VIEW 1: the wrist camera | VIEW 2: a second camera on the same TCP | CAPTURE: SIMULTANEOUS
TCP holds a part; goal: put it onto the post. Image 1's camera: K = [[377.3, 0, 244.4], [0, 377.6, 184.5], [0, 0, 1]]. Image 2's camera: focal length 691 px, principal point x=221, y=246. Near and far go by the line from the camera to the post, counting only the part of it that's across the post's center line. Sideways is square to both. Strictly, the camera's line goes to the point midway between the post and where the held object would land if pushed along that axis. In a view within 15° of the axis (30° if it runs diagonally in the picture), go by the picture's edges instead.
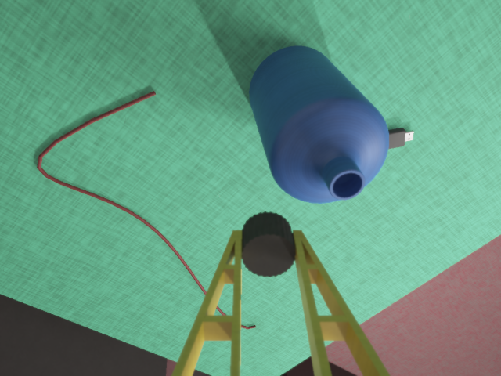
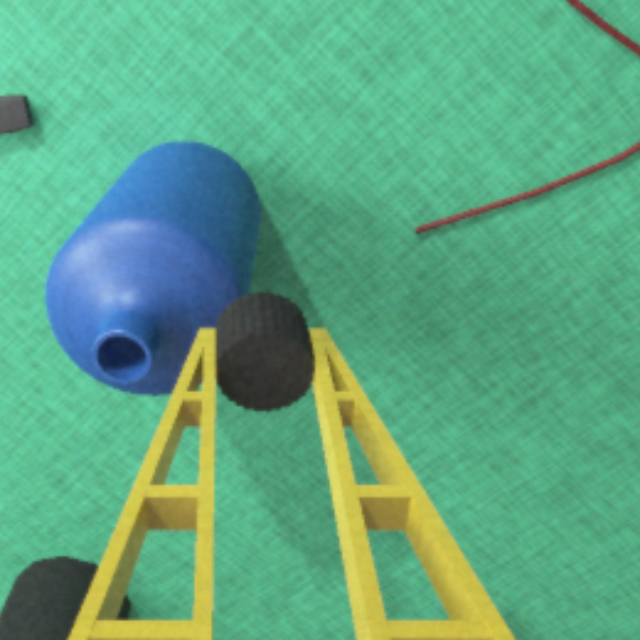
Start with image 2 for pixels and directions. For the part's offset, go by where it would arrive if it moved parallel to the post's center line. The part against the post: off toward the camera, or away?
toward the camera

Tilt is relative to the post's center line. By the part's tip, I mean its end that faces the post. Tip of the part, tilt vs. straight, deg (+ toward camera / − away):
4°

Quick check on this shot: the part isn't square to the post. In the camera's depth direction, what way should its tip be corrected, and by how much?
Away from the camera, 4°
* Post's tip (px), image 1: x=347, y=185
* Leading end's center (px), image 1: x=266, y=232
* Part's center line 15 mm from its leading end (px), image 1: x=268, y=255
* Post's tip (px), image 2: x=121, y=358
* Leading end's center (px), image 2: x=261, y=330
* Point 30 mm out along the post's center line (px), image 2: x=89, y=430
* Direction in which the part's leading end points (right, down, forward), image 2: [0.00, -0.48, 0.88]
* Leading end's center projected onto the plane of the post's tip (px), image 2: x=263, y=312
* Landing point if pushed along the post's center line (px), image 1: x=263, y=219
